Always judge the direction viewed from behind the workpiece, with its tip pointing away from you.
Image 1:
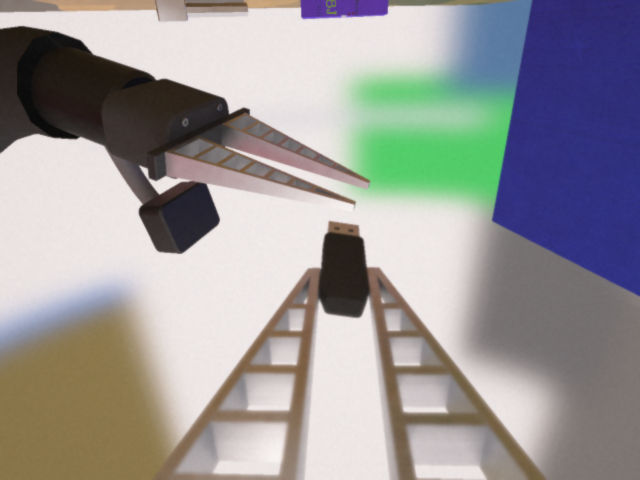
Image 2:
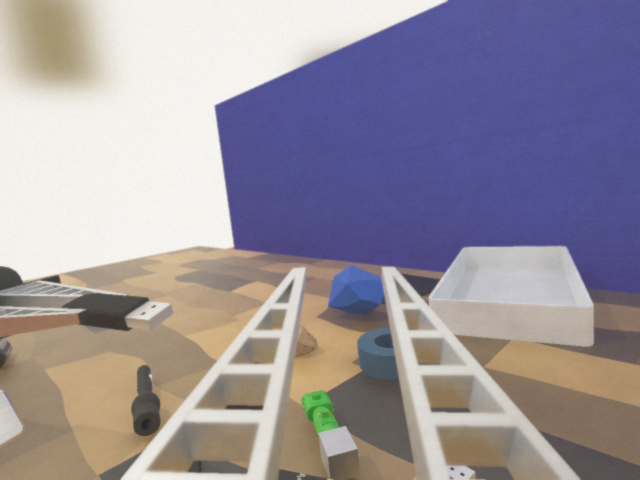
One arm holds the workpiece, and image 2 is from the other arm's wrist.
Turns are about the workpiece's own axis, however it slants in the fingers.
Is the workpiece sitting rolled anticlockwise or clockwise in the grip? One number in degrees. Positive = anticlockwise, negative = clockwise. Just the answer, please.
-11
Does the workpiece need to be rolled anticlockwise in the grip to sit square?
Yes
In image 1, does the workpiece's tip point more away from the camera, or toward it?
Away
